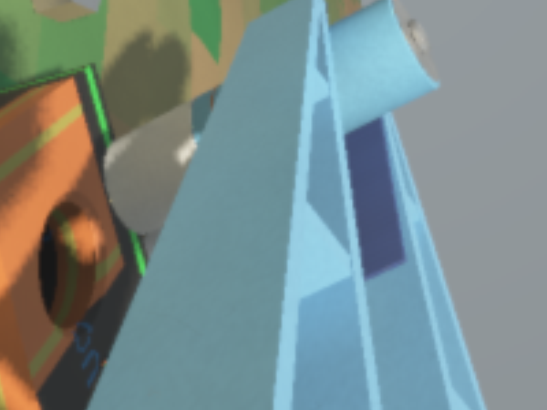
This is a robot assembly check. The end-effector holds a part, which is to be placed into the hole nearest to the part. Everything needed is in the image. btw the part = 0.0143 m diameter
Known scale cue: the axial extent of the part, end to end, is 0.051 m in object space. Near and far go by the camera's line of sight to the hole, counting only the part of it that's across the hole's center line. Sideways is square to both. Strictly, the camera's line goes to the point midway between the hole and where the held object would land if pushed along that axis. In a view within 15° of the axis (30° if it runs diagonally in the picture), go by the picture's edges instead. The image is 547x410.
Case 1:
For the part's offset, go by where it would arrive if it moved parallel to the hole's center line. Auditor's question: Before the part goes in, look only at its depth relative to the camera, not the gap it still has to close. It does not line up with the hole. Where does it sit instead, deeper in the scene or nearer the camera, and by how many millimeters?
Deeper in the scene, 2 mm
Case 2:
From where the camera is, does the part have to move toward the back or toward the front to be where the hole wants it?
front
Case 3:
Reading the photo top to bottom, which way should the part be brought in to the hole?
Toward the bottom
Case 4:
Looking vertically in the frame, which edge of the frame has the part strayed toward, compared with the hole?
The top edge
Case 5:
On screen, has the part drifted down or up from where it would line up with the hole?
Up
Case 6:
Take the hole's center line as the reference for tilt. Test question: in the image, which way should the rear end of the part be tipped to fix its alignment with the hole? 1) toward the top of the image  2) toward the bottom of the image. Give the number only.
2
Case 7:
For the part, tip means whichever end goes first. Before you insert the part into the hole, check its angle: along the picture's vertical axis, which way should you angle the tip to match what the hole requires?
Up
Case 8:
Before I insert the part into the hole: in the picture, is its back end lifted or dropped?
Lifted
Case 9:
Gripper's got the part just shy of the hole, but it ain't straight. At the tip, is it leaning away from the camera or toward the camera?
Away
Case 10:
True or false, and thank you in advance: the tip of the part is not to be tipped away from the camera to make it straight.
True
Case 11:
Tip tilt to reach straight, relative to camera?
6.4° toward the camera.
